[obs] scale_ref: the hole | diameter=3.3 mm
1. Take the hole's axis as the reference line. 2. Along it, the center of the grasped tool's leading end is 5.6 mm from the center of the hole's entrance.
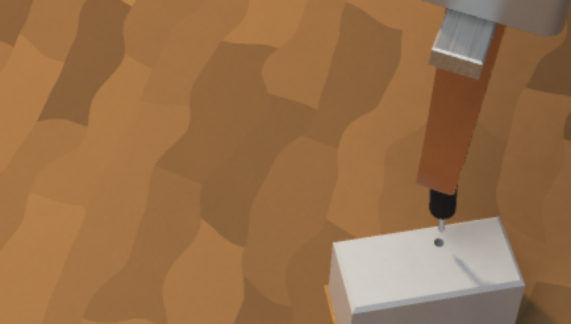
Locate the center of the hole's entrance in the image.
[438, 242]
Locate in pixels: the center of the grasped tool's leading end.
[441, 233]
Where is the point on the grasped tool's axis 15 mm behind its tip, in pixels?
[442, 208]
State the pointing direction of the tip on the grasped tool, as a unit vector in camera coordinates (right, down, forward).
[0.05, 0.63, 0.77]
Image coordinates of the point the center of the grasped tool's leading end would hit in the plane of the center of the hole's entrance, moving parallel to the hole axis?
[439, 243]
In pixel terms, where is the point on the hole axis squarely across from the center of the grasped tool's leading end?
[440, 232]
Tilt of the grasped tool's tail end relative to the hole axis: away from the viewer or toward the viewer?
toward
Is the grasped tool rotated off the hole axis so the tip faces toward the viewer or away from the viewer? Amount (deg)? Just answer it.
5.3° away
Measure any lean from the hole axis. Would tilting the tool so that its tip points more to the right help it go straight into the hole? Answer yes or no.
no
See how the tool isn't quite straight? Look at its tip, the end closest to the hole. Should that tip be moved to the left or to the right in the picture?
Left
